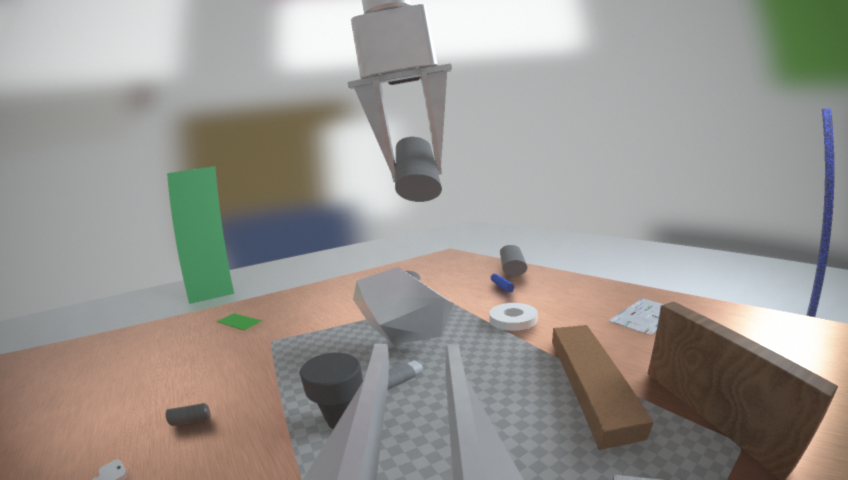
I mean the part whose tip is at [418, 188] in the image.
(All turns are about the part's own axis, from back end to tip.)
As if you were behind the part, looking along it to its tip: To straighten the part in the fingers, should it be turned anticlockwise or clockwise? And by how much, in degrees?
Clockwise, 15 degrees

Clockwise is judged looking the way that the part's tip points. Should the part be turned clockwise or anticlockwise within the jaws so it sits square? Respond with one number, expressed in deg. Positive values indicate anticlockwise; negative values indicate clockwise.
-15

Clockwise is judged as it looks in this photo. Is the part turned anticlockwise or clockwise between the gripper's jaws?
Clockwise

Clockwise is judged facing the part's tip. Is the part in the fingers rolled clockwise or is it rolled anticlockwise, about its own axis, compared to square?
Clockwise
